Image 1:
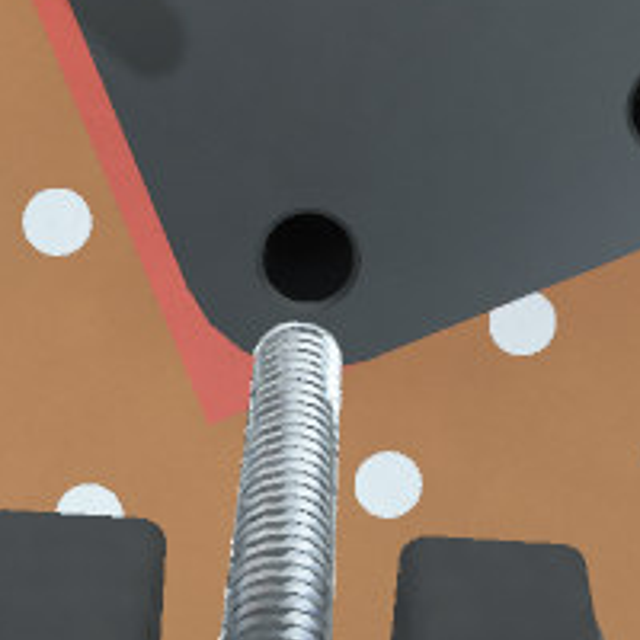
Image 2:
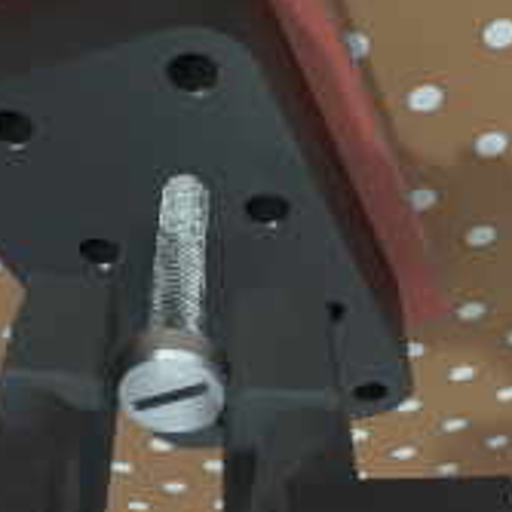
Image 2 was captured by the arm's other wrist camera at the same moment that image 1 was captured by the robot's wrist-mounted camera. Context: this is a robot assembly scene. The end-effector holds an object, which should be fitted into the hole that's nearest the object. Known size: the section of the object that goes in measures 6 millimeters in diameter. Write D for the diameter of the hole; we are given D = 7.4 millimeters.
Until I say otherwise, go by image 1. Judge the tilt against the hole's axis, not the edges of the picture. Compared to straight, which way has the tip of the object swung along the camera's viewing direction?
Toward the camera

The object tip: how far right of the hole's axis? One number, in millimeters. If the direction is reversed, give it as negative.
0.1
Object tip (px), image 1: (298, 357)
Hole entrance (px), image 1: (308, 259)
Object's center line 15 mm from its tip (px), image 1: (287, 498)
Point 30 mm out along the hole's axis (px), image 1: (294, 385)
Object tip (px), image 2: (184, 193)
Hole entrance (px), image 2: (192, 75)
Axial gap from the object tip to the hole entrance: 24.8 mm
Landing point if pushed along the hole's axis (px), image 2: (192, 75)
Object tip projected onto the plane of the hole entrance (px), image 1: (308, 258)

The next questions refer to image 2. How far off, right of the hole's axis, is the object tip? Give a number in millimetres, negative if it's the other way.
-0.1
